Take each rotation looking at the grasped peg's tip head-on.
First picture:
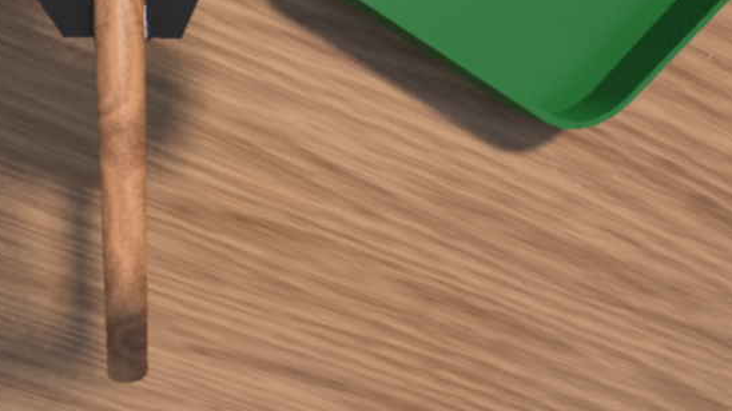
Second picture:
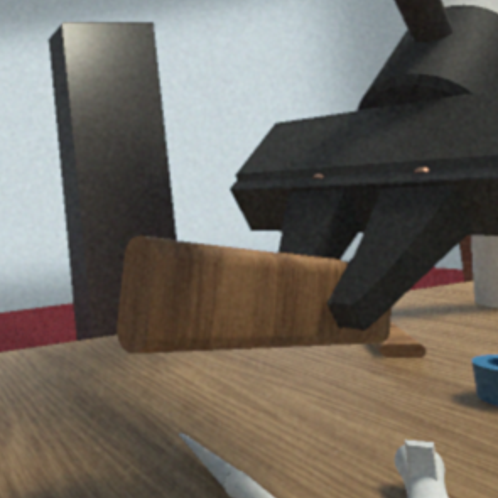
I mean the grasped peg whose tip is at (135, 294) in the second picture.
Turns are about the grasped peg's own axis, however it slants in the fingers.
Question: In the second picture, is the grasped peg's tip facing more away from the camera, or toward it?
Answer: toward
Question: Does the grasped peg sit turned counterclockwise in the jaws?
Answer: no
